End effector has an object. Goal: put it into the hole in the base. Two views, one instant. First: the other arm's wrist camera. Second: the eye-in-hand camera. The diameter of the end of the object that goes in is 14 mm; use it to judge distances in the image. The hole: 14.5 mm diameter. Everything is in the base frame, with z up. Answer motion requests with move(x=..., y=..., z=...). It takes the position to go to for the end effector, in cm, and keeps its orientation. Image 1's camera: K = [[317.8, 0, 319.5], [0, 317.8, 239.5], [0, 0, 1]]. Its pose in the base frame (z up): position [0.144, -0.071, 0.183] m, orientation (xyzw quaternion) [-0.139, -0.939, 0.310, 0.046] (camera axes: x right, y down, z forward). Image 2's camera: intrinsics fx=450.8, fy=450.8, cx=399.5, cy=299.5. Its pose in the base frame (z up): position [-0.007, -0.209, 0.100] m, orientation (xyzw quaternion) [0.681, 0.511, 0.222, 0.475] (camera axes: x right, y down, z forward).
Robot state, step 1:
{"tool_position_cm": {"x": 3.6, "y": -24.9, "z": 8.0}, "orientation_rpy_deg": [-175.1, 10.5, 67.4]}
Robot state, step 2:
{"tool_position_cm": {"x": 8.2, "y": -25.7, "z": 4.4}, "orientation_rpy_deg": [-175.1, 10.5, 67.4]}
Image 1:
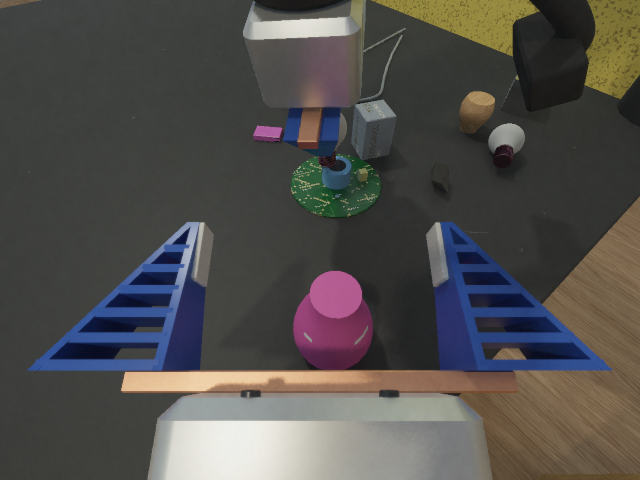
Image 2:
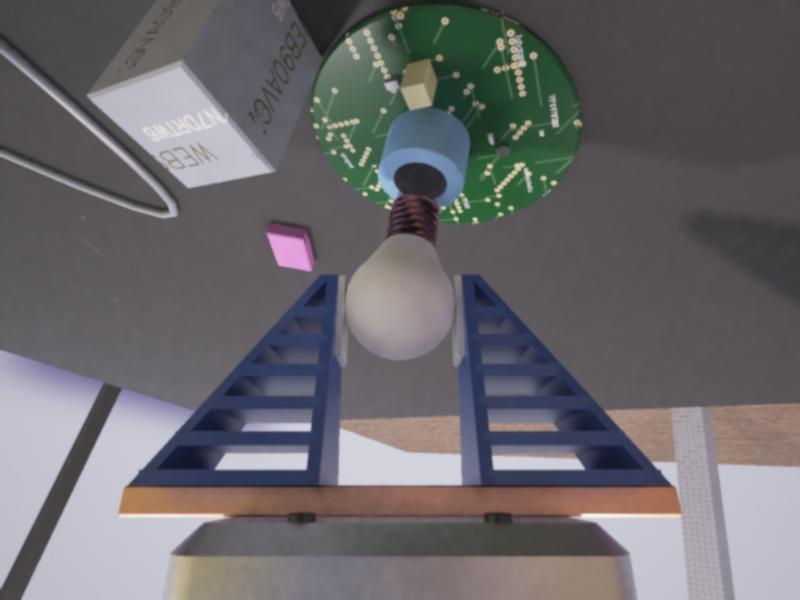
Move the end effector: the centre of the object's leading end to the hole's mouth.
move(x=7.5, y=-25.3, z=4.2)
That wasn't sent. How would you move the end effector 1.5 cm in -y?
move(x=8.2, y=-27.2, z=4.4)
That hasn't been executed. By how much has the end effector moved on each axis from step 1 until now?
{"x": 4.6, "y": -0.8, "z": -3.6}
